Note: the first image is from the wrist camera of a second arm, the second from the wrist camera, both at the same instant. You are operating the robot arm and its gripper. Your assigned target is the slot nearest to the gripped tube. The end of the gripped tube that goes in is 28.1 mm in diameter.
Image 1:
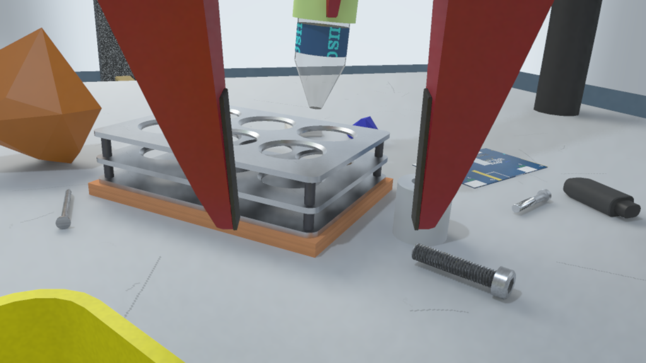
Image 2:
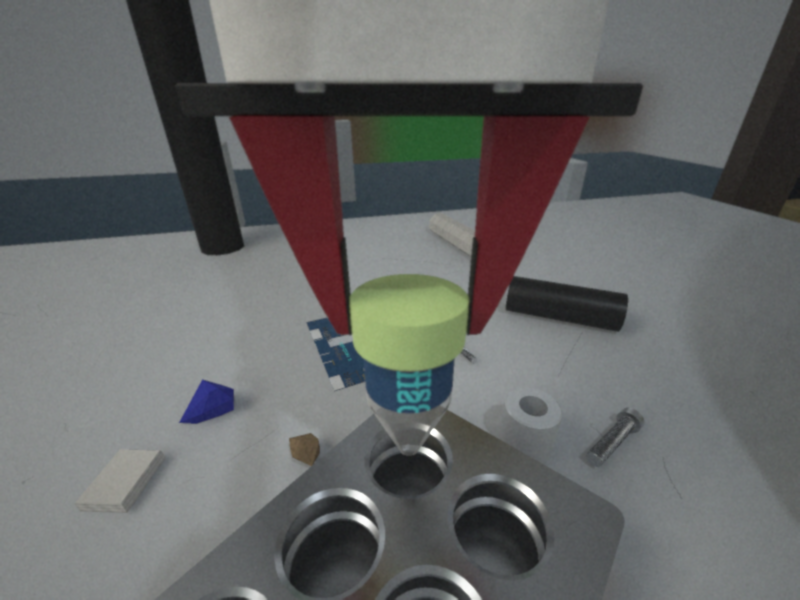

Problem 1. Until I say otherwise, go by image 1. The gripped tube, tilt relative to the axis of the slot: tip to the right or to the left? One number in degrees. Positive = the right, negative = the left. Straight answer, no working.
-3.0
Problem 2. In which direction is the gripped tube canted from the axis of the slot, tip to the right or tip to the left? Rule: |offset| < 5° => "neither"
neither
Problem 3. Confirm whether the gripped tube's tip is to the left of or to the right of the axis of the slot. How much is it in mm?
left, 7.1 mm
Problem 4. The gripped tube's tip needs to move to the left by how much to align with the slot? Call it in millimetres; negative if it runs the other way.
-7.1
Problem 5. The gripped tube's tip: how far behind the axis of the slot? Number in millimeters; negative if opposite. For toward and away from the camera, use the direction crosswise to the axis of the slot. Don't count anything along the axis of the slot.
-1.9
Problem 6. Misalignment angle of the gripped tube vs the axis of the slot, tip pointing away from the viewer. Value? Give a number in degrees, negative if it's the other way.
-0.6
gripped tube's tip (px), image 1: (315, 107)
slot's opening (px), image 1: (326, 133)
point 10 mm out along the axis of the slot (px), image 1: (327, 115)
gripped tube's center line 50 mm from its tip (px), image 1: (324, 14)
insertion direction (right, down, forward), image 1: [-0.05, 0.94, 0.34]
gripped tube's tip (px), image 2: (409, 447)
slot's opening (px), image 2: (408, 456)
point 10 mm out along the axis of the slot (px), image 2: (408, 439)
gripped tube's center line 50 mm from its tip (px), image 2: (409, 328)
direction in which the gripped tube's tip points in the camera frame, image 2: [0.00, 0.89, 0.46]
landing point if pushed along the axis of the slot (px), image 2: (409, 473)
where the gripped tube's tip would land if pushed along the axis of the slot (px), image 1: (314, 133)
